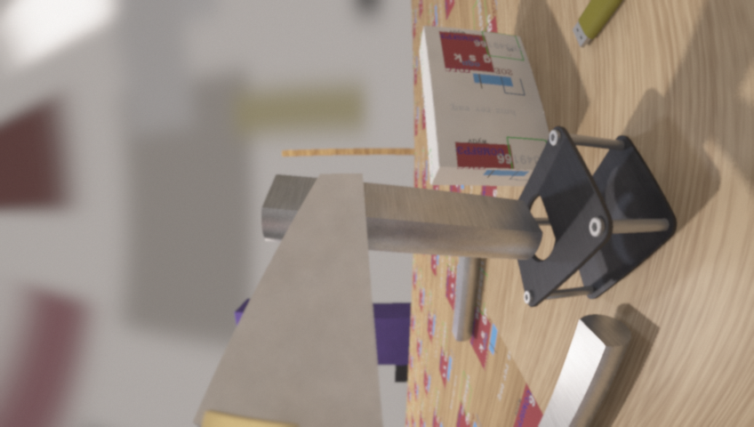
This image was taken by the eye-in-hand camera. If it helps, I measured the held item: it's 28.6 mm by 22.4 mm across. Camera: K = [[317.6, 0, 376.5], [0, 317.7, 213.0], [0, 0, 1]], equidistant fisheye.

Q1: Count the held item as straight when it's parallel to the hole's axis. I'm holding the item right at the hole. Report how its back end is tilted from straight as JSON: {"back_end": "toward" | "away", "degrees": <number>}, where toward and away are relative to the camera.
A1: {"back_end": "toward", "degrees": 6}

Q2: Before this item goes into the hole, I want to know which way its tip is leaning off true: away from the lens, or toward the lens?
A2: Away from the lens

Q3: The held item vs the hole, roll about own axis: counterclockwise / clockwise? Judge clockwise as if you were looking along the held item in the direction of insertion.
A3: counterclockwise

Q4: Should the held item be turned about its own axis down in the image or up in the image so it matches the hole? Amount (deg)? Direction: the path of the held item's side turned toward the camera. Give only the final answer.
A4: down, 16 degrees

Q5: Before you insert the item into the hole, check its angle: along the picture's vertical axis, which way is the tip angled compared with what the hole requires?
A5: Down

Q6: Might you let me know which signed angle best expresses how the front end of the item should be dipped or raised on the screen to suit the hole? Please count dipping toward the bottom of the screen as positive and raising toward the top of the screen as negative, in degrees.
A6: -5°

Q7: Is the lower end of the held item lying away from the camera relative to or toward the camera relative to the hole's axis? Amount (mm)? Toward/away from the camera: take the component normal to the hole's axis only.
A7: toward, 0.3 mm
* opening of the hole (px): x=538, y=227
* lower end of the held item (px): x=526, y=229
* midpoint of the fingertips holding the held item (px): x=343, y=205
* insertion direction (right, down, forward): [1.00, 0.00, 0.00]
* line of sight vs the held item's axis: 57 degrees
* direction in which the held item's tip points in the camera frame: [0.99, 0.09, 0.11]
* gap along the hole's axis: 7.0 mm
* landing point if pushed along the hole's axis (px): x=538, y=228
